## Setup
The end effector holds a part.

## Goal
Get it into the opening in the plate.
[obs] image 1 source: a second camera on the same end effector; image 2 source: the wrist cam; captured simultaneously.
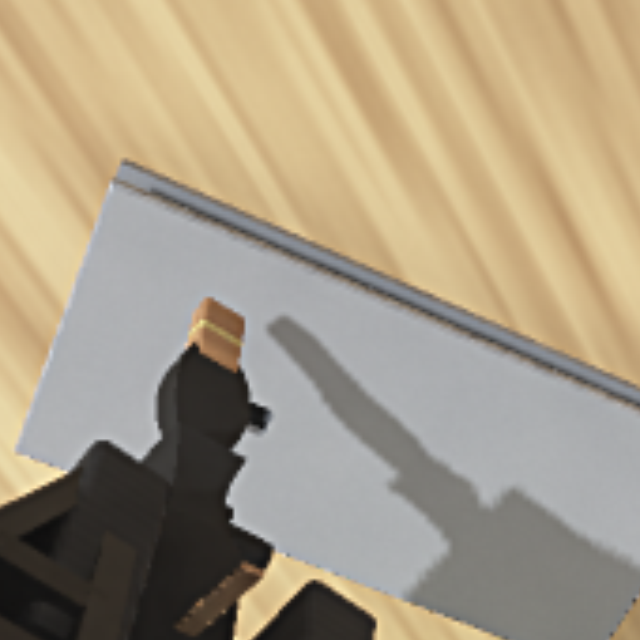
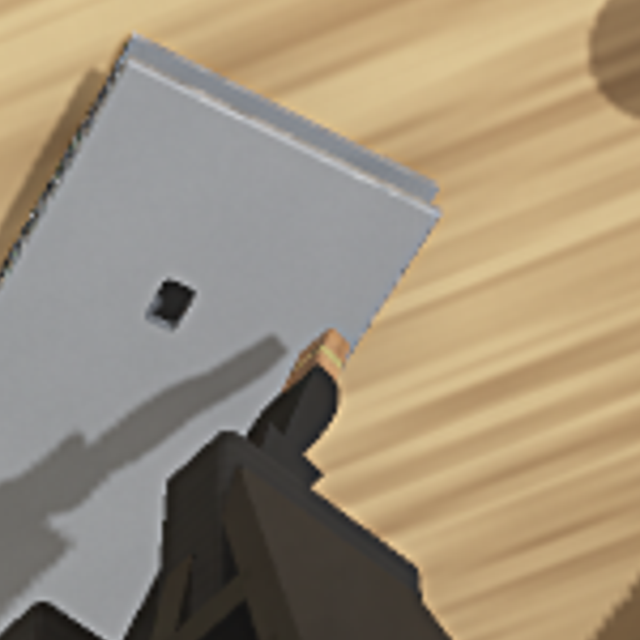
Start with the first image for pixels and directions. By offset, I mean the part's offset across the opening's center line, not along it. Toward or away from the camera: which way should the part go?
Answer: Away from the camera
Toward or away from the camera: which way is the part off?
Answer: Toward the camera
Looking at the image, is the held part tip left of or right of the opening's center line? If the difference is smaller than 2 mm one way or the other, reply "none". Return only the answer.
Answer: Left
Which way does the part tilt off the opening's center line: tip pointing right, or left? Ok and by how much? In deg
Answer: 4° left
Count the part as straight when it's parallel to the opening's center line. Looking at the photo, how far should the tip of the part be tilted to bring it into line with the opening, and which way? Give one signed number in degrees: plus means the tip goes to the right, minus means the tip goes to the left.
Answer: 4°
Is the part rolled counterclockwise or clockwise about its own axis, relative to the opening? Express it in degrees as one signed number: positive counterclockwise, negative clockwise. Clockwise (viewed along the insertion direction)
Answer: -15
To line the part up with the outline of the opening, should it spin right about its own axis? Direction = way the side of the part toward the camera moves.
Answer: No
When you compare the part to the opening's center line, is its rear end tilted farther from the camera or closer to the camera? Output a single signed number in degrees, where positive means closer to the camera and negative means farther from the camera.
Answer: -14
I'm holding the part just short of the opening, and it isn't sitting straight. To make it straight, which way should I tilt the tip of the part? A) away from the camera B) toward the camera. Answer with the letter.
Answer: A
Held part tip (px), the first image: [219, 315]
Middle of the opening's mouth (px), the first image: [246, 415]
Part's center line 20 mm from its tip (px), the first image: [193, 459]
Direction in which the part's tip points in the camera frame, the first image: [0.00, -0.75, 0.66]
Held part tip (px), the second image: [325, 349]
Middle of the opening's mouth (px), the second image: [169, 305]
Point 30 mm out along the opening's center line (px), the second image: [142, 498]
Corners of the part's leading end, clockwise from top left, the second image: [298, 352], [331, 325], [353, 346], [319, 373]
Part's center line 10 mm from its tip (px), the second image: [298, 406]
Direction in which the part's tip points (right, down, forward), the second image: [0.19, -0.32, 0.93]
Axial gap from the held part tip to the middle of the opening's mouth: 7.6 mm
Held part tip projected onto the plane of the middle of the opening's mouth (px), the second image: [325, 307]
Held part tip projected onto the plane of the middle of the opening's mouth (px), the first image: [229, 284]
